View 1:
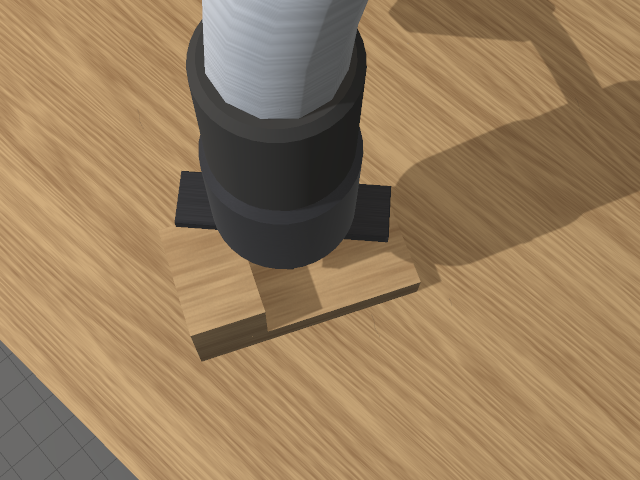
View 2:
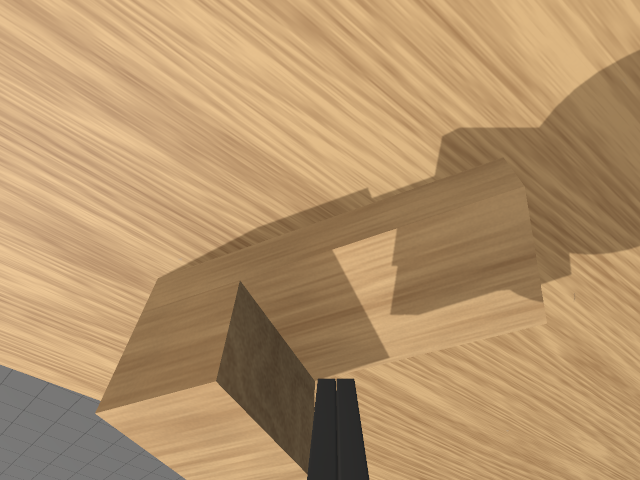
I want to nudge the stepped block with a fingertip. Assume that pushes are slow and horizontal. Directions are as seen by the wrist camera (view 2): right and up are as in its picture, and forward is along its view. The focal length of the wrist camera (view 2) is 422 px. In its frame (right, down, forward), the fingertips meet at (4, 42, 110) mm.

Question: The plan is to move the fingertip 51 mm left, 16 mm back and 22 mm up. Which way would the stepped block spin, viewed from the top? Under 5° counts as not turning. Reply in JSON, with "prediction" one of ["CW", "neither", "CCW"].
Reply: {"prediction": "CCW"}

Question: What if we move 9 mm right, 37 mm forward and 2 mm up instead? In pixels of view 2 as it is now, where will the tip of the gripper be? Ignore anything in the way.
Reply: (356, 356)
